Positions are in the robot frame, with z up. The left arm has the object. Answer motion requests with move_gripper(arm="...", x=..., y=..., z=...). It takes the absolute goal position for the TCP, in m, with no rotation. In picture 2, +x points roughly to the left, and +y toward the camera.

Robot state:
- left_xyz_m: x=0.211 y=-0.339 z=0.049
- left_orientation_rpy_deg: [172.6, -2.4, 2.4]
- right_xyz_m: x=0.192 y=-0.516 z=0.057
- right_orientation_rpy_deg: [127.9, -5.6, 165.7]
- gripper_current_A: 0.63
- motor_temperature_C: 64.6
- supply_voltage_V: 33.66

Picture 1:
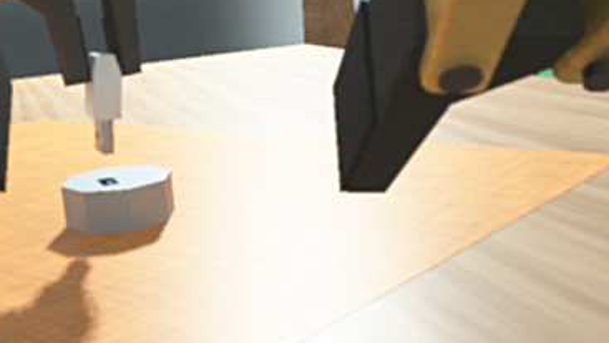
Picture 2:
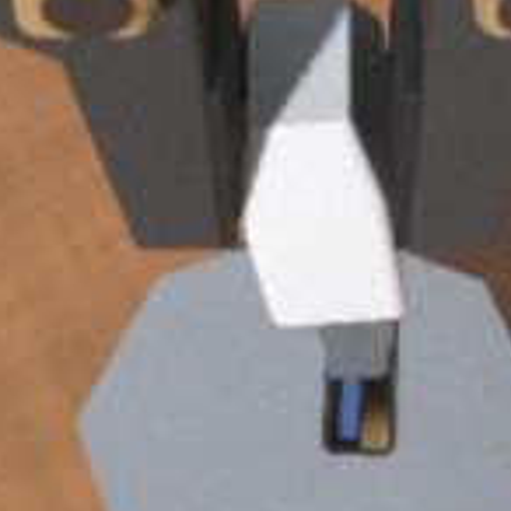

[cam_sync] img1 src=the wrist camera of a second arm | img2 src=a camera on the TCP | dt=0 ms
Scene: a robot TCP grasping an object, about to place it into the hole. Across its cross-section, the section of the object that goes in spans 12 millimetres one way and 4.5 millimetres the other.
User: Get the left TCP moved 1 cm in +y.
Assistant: move_gripper(arm="left", x=0.211, y=-0.329, z=0.049)

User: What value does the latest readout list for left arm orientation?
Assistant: [172.6, -2.4, 2.4]
